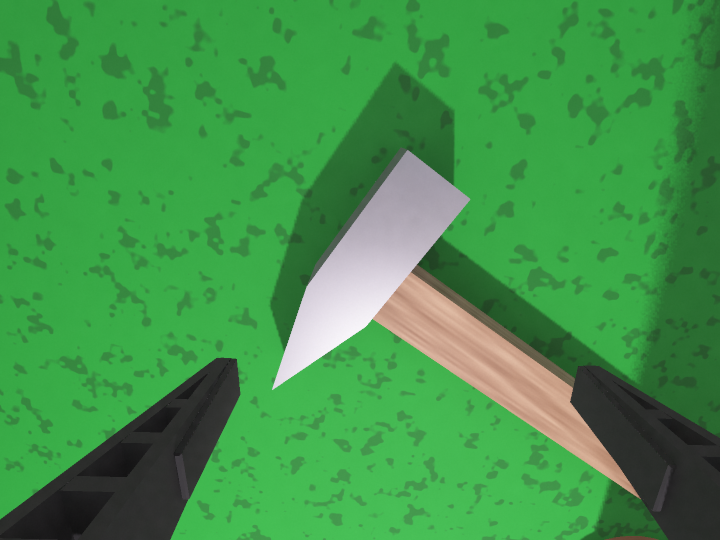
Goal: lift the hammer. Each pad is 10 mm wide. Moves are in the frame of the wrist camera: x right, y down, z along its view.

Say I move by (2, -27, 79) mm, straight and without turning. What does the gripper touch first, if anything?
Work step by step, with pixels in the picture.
Path of the gripper's tip: (405, 380) to (387, 267)
Height above the table: 105 mm to 22 mm
Nothing is in the way.
Answer: Nothing

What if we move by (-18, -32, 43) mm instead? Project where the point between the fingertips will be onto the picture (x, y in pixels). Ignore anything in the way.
(339, 253)

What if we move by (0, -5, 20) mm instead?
(397, 343)

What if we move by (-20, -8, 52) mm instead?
(335, 317)

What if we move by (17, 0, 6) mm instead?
(469, 373)
